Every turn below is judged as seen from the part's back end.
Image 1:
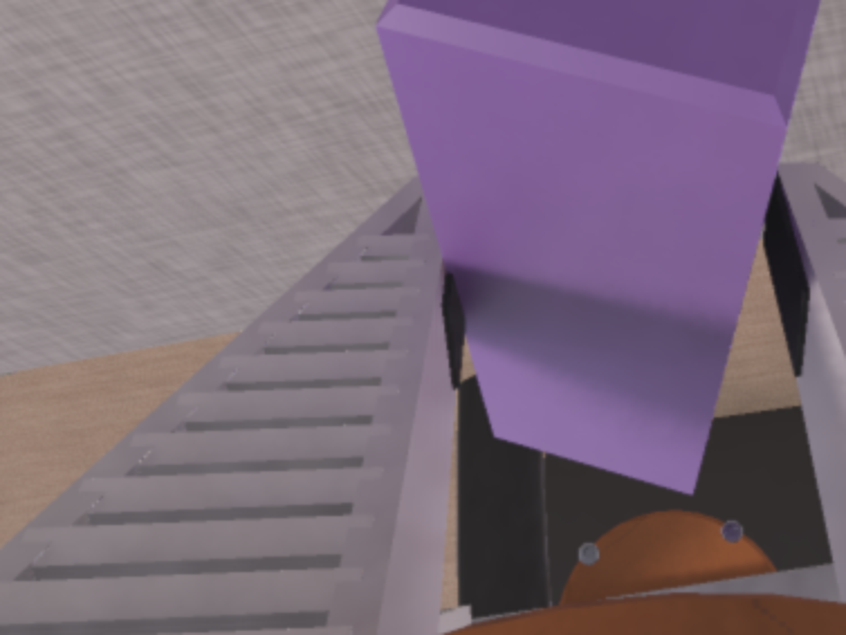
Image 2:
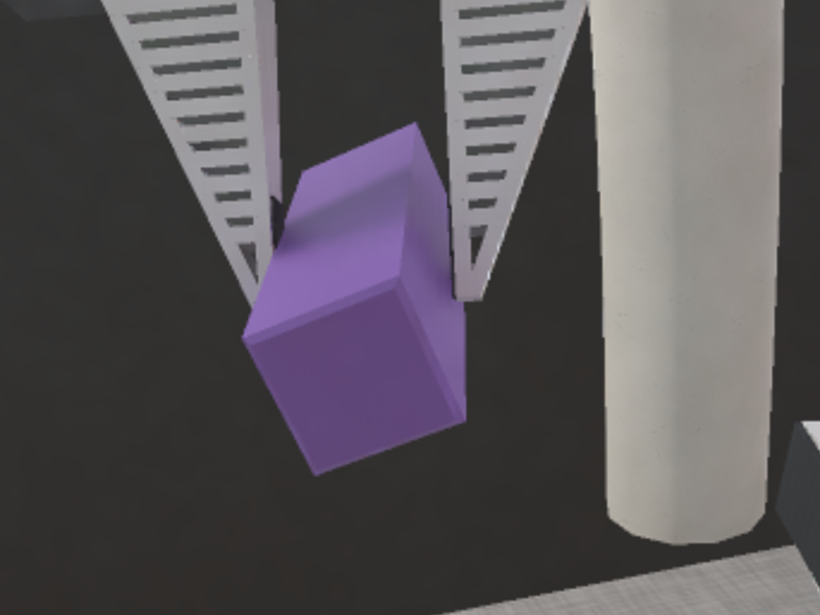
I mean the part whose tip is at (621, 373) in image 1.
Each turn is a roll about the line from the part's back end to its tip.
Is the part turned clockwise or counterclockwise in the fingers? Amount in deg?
clockwise, 18.9 deg
